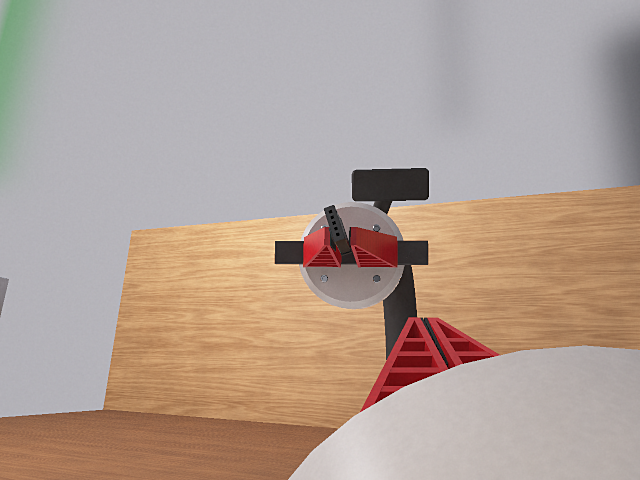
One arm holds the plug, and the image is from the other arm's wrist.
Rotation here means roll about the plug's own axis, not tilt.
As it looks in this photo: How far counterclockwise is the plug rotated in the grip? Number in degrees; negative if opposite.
+19
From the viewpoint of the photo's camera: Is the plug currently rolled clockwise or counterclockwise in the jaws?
counterclockwise
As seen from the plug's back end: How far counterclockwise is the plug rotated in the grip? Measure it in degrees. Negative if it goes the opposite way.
-19
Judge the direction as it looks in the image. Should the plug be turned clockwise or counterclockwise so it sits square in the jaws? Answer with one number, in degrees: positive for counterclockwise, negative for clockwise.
-19
